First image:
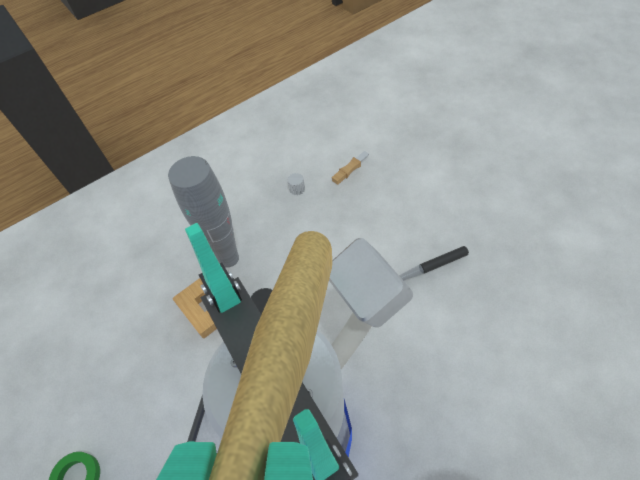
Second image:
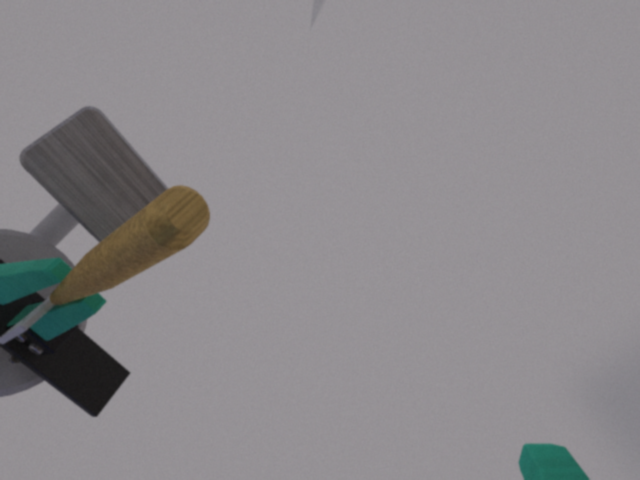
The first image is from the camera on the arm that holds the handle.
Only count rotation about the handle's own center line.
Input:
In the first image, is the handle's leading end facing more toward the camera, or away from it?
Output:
away
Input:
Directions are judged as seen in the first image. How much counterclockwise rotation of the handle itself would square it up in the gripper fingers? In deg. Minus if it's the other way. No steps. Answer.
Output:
-3
